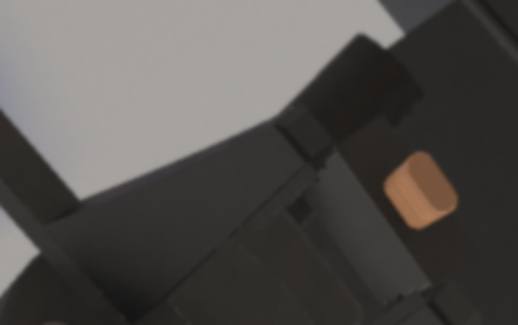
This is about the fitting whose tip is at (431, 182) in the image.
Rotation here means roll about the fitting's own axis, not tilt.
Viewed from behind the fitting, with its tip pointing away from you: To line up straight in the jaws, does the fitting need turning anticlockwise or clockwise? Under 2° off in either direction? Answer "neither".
Clockwise
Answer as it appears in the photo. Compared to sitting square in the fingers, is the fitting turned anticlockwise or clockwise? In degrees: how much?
Clockwise, 5°
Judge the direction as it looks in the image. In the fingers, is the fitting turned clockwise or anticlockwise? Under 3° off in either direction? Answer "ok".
Clockwise
